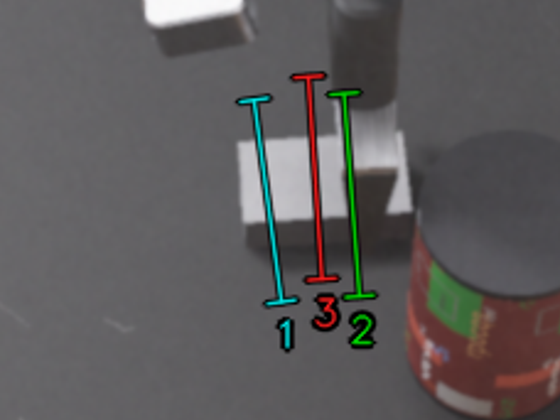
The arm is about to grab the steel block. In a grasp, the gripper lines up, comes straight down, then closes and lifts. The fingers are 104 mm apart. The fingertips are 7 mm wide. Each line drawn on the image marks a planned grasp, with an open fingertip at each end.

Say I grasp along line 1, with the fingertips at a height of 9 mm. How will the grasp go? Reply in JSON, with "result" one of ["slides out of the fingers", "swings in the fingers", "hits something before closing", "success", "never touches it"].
{"result": "success"}
